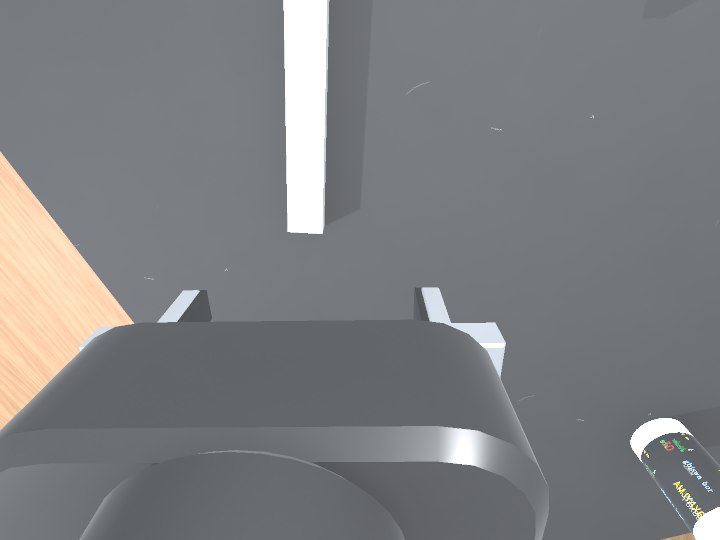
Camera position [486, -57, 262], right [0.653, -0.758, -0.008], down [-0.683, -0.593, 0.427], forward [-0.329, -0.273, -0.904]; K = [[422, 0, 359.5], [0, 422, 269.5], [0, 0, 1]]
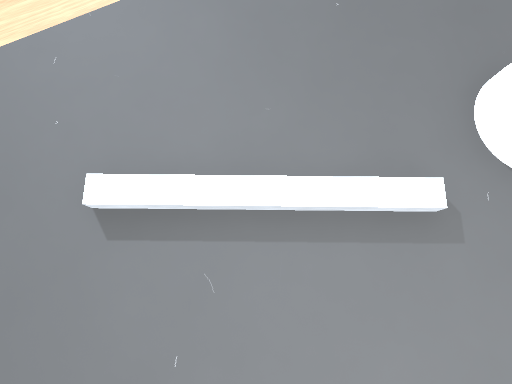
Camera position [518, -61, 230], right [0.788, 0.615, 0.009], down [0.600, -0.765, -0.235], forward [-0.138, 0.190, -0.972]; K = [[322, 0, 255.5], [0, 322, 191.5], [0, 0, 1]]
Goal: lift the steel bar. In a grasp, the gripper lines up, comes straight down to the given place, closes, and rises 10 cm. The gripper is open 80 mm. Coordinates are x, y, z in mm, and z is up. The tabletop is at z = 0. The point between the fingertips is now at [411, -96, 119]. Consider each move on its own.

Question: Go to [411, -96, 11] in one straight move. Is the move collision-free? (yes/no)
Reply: yes

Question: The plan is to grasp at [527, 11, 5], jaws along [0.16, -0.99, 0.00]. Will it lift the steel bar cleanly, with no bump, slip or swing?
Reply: No.

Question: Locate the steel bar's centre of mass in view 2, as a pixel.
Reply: [265, 193]

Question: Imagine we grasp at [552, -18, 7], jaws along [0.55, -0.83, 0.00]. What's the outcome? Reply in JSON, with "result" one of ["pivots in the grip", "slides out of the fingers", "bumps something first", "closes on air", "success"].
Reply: {"result": "bumps something first"}

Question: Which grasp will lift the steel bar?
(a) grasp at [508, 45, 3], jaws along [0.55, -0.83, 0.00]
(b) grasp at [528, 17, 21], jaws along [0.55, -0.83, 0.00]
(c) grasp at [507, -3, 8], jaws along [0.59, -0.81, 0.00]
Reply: (c)

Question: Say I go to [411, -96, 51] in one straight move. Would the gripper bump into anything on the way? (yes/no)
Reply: no

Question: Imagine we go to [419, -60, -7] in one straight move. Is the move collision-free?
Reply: No.
